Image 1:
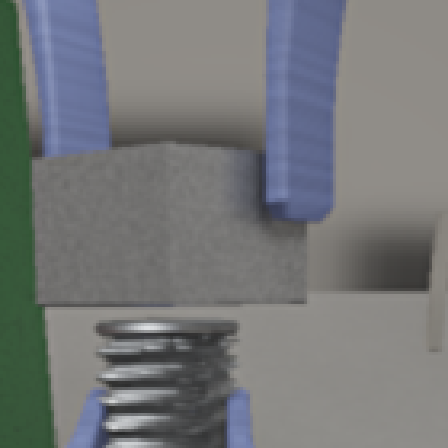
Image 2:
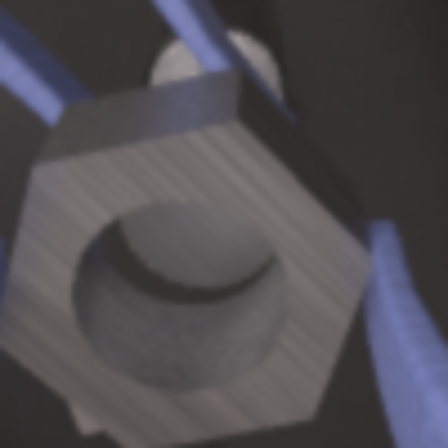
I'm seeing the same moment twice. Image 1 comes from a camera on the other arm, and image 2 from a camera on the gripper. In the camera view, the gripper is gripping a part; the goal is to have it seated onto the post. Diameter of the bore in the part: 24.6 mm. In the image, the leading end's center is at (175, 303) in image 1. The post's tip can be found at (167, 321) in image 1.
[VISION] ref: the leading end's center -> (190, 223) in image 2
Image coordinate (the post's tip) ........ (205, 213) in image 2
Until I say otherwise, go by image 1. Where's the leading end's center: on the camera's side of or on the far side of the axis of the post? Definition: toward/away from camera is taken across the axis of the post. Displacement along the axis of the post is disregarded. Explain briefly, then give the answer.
Image 1: leading end at (175, 303), post at (167, 321)
Image 2: leading end at (190, 223), post at (205, 213)
Let g be the gap along the axis, d the offset away from image 1's camera, and s the offset to the right in image 1
s ≈ 1.4 mm
In image 1 it looks 2.8 mm out along the axis: 1.0 g + 0.04 d = 2.8
In image 2 it looks -1.8 mm across the axis (right is positive): 0.77 d - 0.63 s = -1.8
Solving: g = 2.8 mm, d = -1.2 mm
=> Camera's side

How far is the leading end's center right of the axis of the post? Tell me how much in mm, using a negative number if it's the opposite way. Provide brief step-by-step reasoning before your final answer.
Leading end at (175, 303), post at (167, 321)
Gap along the axis ≈ 2.8 mm
Pushed straight on, it lands at (175, 321)
Its miss has a component of 8.5 px right
Scale that way ≈ 6.3 px/mm
Offset = 8.5 / 6.3 = 1.3 mm
=> 1.3
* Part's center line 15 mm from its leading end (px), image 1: (173, 206)
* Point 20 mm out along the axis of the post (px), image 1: (164, 193)
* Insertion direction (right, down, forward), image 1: [0.01, 0.99, 0.13]
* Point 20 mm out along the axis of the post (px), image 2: (199, 285)
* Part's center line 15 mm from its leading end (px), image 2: (184, 277)
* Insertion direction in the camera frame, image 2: [-0.02, -0.42, 0.91]
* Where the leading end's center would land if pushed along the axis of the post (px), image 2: (191, 214)
